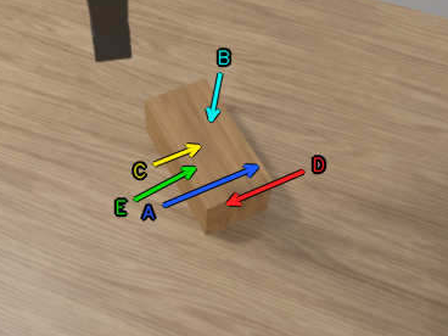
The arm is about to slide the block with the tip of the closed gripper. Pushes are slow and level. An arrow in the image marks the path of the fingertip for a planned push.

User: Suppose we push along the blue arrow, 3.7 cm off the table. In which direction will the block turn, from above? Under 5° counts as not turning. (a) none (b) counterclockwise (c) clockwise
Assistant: b
